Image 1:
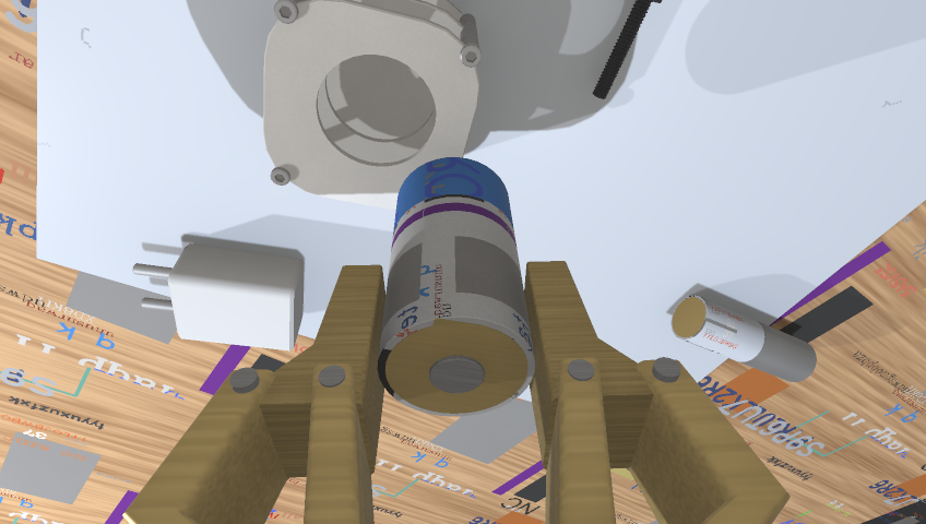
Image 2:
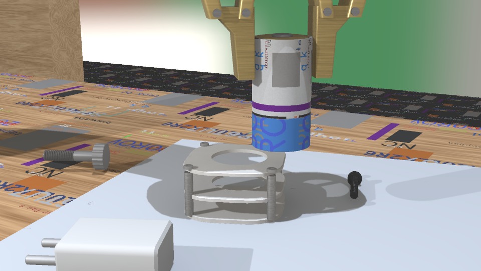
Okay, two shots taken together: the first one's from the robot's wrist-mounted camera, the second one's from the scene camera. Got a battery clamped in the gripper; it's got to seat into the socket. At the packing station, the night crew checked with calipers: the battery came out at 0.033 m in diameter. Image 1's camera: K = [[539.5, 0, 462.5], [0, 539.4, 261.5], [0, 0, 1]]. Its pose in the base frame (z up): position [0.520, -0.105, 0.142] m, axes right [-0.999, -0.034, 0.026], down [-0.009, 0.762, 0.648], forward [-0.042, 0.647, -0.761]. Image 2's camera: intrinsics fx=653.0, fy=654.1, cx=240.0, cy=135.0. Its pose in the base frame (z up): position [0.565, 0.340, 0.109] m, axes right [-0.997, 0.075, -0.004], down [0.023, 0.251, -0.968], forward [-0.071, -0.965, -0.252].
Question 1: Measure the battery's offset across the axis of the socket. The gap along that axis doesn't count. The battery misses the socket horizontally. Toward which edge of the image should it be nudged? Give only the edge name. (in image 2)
left
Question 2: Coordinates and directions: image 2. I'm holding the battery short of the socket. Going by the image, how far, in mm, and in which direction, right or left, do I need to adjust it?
24 mm, left
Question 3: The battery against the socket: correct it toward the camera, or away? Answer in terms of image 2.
away
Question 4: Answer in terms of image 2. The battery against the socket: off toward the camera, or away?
toward the camera
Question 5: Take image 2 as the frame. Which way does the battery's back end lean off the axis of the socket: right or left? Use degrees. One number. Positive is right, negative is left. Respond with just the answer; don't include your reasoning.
0
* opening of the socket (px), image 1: (376, 114)
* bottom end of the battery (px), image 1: (453, 206)
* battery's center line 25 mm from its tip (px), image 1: (454, 260)
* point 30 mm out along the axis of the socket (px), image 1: (365, 168)
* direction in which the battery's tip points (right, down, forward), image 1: [-0.03, -0.65, 0.76]
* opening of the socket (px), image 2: (239, 156)
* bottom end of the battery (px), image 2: (280, 144)
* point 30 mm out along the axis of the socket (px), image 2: (239, 108)
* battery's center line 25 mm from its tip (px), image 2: (281, 101)
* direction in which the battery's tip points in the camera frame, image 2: [0.00, 0.97, 0.25]
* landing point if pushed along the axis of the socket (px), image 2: (280, 166)
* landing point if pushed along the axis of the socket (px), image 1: (452, 182)
